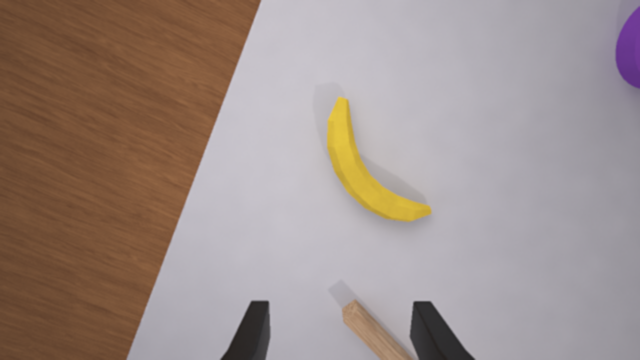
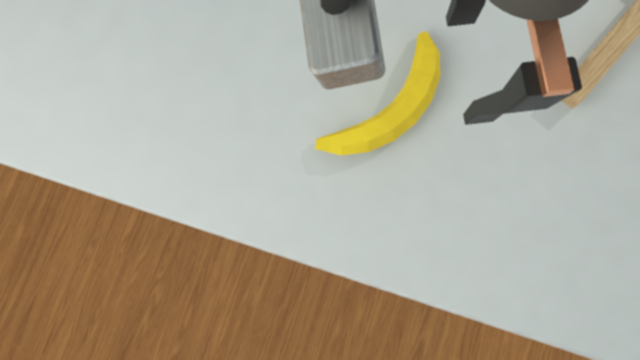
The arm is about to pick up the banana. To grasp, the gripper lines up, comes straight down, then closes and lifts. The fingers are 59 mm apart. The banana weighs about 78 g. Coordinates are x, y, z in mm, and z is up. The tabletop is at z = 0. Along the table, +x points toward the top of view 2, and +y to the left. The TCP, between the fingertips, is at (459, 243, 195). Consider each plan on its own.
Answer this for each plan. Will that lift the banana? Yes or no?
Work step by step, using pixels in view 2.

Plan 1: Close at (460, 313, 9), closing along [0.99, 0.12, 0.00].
Open fingertips: (343, 115) and (351, 174)
Their height above the table: 9 mm
Way in: clear.
The fingers overlap it by 16 mm from their tips.
Width at the pads: 27 mm
Once gripped, the pads press on it about 5° from head-on.
Weight: about 78 g
Center of mass: (395, 106), 61 mm horizontally from the middle of where it's gripped
The pads can hold that.
Answer: Yes

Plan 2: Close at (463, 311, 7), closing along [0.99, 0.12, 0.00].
Open fingertips: (345, 113) and (353, 172)
Their height above the table: 7 mm
Way in: clear.
The fingers overlap it by 18 mm from their tips.
Width at the pads: 27 mm
Once gripped, the pads press on it about 5° from head-on.
Weight: about 78 g
Center of mass: (395, 106), 56 mm horizontally from the middle of where it's gripped
The pads can hold that.
Answer: Yes

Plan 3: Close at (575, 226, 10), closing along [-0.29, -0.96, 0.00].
Open fingertips: (405, 24) and (463, 40)
Their height above the table: 10 mm
Way in: clear.
The fingers overlap it by 4 mm from their tips.
They meet a corner or a slope.
That's too steep for friction to hold.
Answer: No

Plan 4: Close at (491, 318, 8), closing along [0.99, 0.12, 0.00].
Open fingertips: (338, 85) and (346, 143)
Their height above the table: 8 mm
Way in: a finger hits the banana at (356, 137).
Answer: No

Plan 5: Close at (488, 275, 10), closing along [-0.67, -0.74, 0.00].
Open fingertips: (363, 97) and (410, 136)
Their height above the table: 10 mm
Way in: clear.
The fingers overlap it by 16 mm from their tips.
Width at the pads: 28 mm
Once gripped, the pads press on it head-on.
Weight: about 78 g
Center of mass: (395, 106), 16 mm horizontally from the middle of where it's gripped
The pads can hold that.
Answer: Yes
